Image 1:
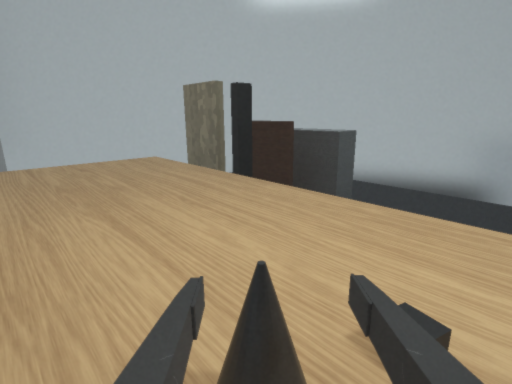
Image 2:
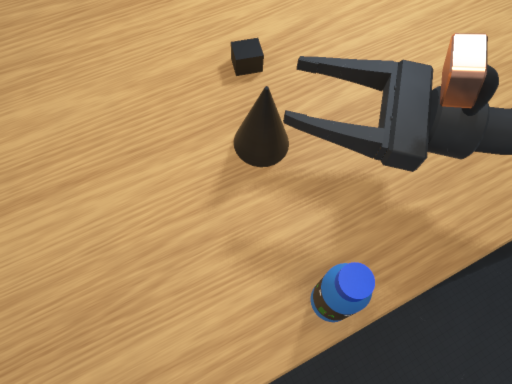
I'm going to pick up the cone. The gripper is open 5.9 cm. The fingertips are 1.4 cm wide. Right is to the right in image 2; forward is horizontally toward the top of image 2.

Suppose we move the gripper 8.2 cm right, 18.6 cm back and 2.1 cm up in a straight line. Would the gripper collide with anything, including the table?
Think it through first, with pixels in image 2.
Path of the gripper's tip: (290, 88) to (421, 287)
Height above the table: 9.6 cm to 11.7 cm
Nothing is in the way.
Answer: No
